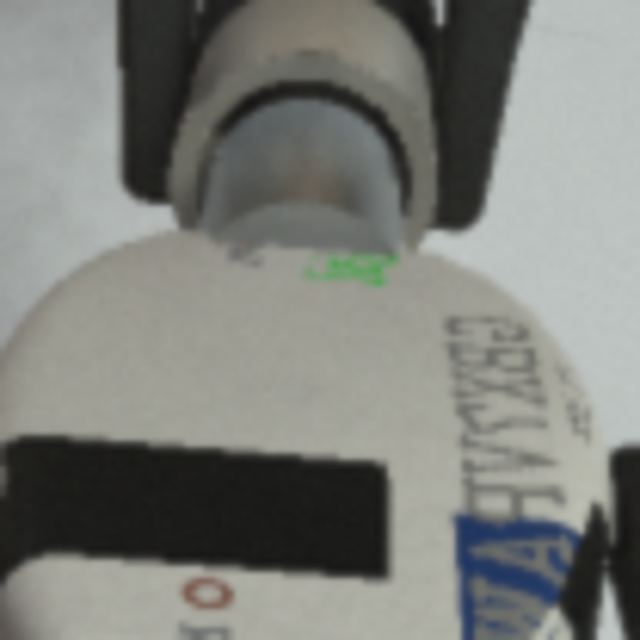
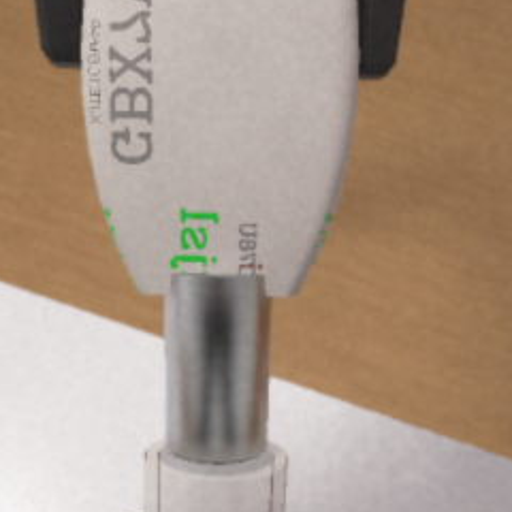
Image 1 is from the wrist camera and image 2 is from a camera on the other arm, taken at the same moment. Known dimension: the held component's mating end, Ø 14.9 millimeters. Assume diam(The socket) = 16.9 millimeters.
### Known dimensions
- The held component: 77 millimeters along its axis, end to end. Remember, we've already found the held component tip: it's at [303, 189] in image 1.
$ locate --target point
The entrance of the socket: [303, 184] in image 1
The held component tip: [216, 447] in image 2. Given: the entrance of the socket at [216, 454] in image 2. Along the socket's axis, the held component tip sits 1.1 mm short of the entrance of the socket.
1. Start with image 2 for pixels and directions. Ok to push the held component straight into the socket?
Yes. It's lined up and straight, so push it straight in.

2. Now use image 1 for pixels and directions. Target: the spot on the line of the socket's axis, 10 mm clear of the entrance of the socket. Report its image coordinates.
[299, 226]

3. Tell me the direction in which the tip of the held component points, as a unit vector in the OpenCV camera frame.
[-0.05, -0.22, 0.97]

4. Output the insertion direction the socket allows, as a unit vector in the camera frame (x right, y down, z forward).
[-0.03, -0.23, 0.97]

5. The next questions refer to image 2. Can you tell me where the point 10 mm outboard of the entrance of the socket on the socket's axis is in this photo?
[218, 388]

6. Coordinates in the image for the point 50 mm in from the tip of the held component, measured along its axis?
[221, 81]

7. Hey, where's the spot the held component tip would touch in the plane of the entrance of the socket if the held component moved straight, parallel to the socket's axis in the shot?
[216, 454]

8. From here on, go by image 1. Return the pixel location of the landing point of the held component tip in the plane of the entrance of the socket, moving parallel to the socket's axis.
[304, 185]

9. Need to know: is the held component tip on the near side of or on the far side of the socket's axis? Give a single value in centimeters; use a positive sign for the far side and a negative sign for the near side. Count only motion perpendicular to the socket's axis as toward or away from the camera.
0.00
